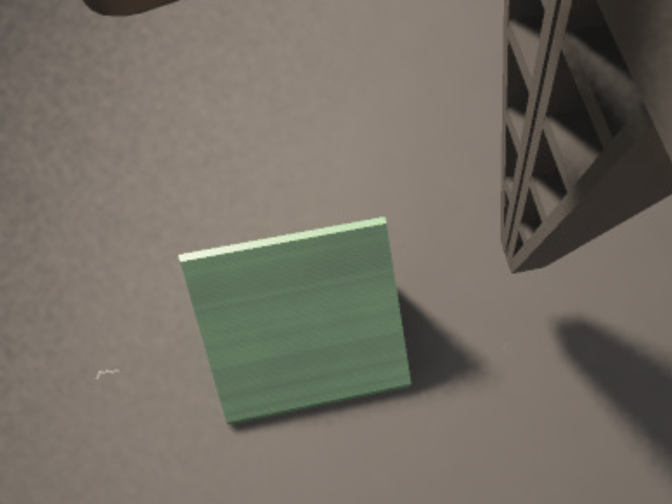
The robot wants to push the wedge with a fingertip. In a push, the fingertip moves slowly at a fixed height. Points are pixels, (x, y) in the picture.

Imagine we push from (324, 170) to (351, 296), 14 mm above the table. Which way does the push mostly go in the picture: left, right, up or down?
down

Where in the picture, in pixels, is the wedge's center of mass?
(302, 315)

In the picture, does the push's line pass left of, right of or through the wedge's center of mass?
Right of it

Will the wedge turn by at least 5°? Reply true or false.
true
